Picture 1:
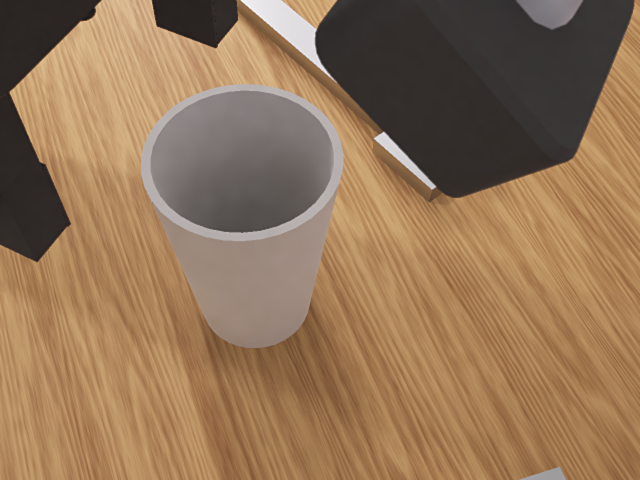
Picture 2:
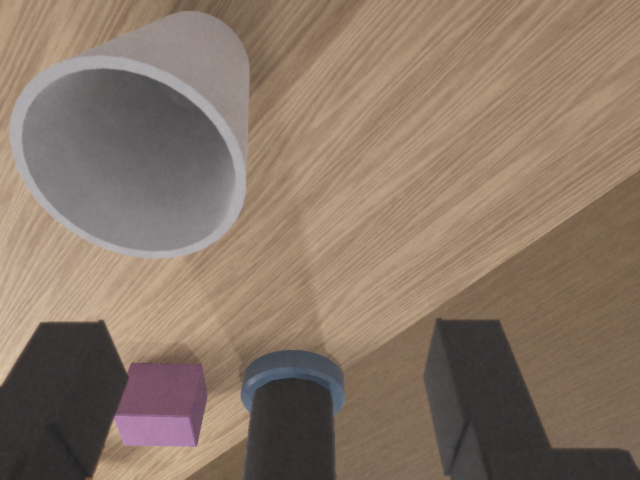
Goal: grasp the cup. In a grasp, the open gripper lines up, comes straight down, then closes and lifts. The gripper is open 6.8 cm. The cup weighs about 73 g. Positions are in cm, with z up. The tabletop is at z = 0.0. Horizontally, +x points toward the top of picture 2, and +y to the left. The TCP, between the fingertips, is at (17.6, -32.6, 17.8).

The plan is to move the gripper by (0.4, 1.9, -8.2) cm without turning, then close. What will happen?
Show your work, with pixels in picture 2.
Open fingertips: (138, 154) and (331, 154)
Their height above the table: 9.7 cm
Way in: clear.
The fingers overlap it by 1.2 cm from their tips.
Width at the pads: 0.5 cm
Once gripped, the pads press on it about 10° from head-on.
Weight: about 73 g
Center of mass: (173, 106), 3.4 cm horizontally from the middle of where it's gripped
The pads can hold that.
Answer: It's held firmly, and lifts cleanly.

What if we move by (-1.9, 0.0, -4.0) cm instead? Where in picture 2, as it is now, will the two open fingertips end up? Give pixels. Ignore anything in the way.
(176, 284) and (394, 283)

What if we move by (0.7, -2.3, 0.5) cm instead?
(213, 348) and (550, 347)
